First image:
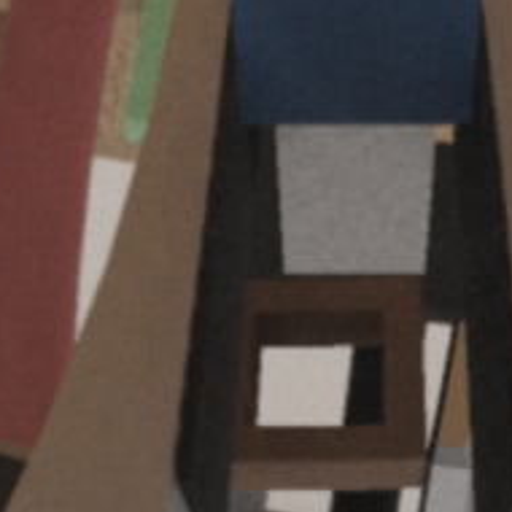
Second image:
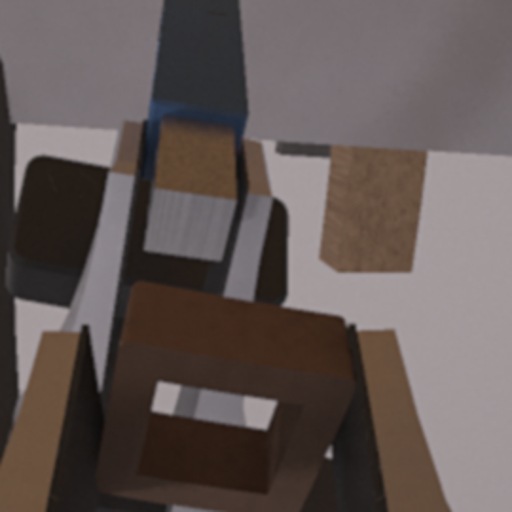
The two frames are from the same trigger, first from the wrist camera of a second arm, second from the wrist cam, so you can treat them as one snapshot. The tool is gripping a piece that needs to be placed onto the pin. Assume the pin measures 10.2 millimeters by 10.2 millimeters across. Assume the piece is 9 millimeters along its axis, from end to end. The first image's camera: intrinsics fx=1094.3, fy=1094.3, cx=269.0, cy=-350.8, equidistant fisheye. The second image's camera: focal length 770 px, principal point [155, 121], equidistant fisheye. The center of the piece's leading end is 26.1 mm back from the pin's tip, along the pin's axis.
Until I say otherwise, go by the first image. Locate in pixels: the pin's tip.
[355, 222]
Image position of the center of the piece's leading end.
[315, 366]
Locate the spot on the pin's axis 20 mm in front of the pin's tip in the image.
[353, 355]
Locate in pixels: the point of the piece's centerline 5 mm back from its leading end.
[319, 386]
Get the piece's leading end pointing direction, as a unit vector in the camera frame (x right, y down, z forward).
[-0.11, -0.88, -0.47]
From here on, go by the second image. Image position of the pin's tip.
[188, 226]
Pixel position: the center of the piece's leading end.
[219, 377]
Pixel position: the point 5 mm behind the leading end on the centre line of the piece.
[218, 412]
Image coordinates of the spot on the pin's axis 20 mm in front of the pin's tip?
[183, 343]
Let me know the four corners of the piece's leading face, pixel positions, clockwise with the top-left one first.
[133, 277], [348, 314], [291, 457], [106, 427]
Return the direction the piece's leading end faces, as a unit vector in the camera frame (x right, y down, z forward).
[0.10, -0.40, 0.91]
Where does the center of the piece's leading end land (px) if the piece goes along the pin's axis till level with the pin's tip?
[219, 215]
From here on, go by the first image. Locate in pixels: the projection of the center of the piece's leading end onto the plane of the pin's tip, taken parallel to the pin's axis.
[310, 198]
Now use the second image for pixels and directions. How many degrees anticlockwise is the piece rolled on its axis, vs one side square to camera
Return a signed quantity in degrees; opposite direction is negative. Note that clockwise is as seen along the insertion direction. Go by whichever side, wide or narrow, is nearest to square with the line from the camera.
-10
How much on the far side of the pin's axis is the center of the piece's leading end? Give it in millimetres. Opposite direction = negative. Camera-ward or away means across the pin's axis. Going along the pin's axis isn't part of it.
-1.8
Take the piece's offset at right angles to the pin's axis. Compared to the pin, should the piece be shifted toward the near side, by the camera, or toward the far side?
Toward the far side, 1.8 mm.
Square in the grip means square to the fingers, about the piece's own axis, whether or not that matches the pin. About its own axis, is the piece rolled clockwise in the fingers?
yes
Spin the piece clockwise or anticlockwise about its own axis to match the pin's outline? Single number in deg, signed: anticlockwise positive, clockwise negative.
1
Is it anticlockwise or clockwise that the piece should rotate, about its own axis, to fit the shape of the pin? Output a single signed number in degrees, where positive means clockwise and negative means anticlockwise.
-1
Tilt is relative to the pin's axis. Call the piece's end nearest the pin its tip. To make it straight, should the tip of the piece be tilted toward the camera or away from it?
The tip should be tilted 8° toward the camera.
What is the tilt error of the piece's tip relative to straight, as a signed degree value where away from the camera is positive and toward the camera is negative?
+8°
